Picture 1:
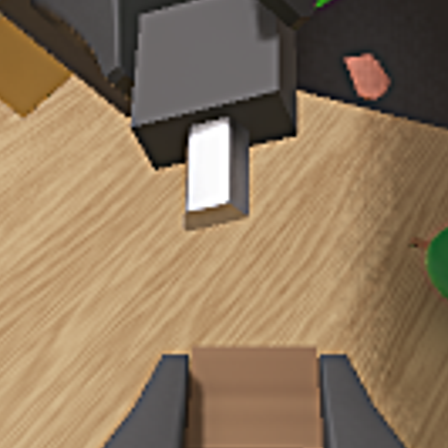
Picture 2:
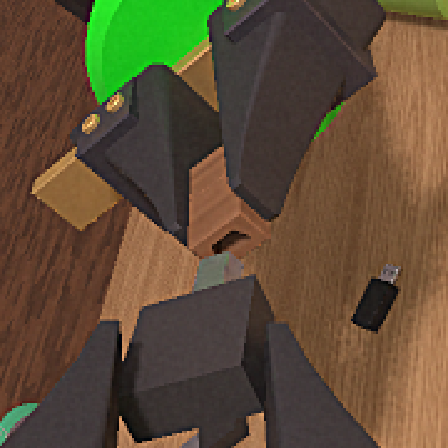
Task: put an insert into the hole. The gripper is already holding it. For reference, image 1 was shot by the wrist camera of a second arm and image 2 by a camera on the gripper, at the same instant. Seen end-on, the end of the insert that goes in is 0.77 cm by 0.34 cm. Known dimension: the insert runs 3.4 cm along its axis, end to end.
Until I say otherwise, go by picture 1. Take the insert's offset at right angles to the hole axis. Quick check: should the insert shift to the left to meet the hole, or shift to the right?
It should shift to the right.

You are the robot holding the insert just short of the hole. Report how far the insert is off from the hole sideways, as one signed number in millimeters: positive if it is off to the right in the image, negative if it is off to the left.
-4.9 mm

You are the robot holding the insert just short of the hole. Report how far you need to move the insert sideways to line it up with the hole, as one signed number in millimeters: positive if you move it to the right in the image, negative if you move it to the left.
+4.9 mm

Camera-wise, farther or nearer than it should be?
Nearer

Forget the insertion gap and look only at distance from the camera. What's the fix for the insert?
Move it away from the camera.

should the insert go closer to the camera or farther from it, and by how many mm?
farther from the camera, 7.9 mm

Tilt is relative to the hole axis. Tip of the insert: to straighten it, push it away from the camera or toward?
Toward

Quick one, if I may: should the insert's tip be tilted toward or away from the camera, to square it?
Toward

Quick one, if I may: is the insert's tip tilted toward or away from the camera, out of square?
Away
